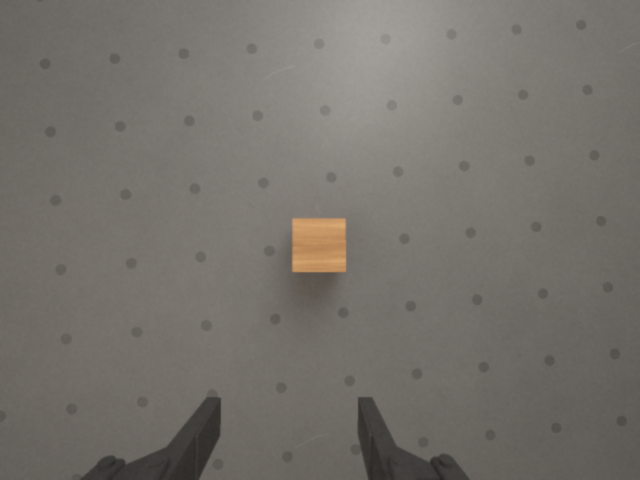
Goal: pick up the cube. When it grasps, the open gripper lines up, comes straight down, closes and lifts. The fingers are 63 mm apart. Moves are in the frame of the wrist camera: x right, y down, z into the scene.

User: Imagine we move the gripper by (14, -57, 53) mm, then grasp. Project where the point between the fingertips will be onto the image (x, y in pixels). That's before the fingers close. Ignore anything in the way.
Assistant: (320, 277)

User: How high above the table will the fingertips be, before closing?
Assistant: 19 mm

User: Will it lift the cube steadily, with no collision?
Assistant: Yes
